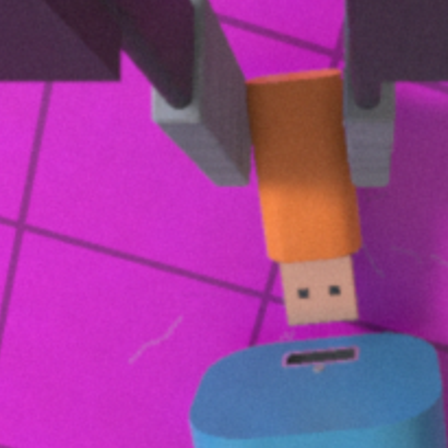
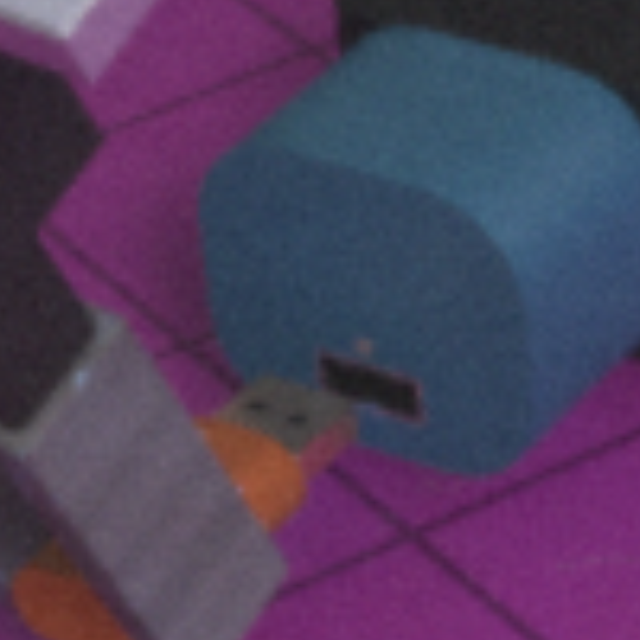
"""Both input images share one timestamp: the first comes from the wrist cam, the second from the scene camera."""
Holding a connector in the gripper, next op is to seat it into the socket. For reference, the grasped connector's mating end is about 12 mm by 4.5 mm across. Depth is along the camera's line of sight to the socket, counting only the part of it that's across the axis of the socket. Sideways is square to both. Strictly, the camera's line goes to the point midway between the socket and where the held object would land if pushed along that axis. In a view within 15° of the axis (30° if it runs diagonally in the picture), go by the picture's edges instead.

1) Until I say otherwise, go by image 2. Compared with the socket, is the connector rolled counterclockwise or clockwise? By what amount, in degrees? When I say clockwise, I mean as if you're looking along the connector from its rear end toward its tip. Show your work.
Across its tip, its midline runs from (264, 388) to (358, 418)
Matched to the socket, that would run from (264, 388) to (358, 418)
So it's rolled about 0°
So: 0°
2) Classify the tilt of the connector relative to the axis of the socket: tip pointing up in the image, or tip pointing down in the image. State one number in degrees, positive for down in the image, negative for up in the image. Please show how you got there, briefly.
Tip at (311, 403)
30 mm back along its center line: (142, 554)
If it were straight, that would be at (142, 554)
The difference has a component of 0.0 px up in the image
At about 9.95 px/mm, that's 0.0 / 9.95 = 0.0 mm
Its rear end leans asin(0.0 / 30) = 0° that way
So: 0
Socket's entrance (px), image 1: (320, 356)
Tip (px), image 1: (323, 318)
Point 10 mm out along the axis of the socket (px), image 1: (313, 304)
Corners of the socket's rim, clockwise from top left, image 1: (287, 354), (355, 347), (354, 359), (285, 365)
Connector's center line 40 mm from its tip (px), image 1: (293, 85)
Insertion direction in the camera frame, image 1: [0.10, 0.94, 0.32]
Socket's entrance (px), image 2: (370, 387)
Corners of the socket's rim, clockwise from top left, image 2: (320, 353), (416, 383), (419, 420), (324, 390)
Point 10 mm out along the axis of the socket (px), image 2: (317, 435)
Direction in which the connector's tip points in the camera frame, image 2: [0.56, -0.54, 0.62]
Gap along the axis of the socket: 8.3 mm
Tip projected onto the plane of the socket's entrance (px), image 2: (355, 363)
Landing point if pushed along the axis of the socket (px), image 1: (329, 361)
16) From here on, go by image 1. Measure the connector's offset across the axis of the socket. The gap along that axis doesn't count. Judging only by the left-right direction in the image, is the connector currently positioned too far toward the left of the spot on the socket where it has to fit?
No
